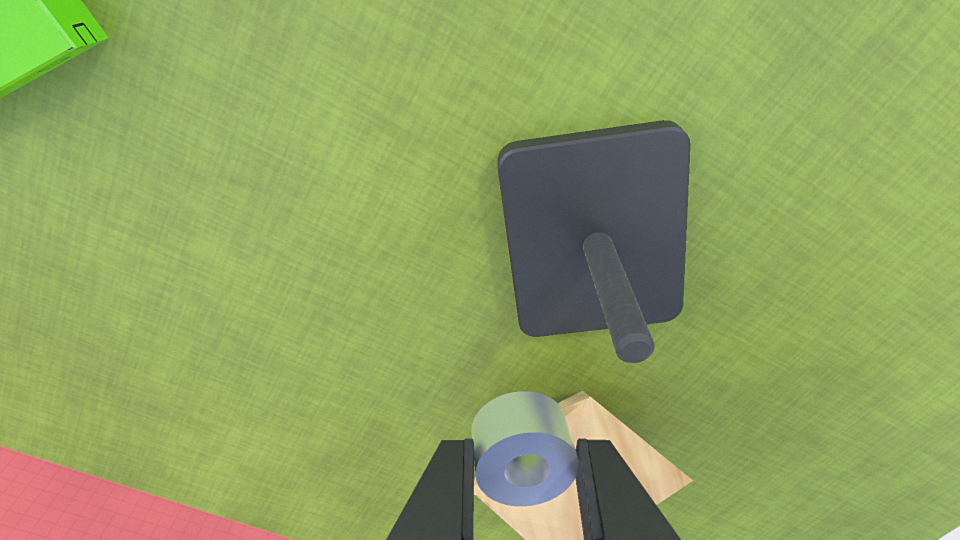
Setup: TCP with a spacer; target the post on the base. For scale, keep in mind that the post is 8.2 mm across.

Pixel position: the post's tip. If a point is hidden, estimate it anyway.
(636, 351)
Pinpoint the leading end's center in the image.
(518, 427)
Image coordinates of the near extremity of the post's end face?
(635, 341)
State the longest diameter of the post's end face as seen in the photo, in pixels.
28 px
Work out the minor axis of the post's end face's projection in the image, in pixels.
21 px
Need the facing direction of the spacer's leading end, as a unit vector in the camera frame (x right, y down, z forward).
[-0.08, -0.48, 0.87]
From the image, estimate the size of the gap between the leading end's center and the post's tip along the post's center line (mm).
3 mm
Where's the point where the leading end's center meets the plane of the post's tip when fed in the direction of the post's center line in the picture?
(518, 418)
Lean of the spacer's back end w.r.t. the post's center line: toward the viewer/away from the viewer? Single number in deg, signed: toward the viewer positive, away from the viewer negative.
+1
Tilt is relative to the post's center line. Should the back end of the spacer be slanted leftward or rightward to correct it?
It should be slanted leftward.
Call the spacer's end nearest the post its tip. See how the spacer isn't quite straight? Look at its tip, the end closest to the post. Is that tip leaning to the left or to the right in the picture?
Left
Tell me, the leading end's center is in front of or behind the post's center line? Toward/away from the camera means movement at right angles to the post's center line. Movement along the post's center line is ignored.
Behind
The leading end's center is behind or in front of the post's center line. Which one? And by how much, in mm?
Behind, 13 mm
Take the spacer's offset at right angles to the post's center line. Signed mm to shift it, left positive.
-28 mm
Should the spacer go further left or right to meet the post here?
right
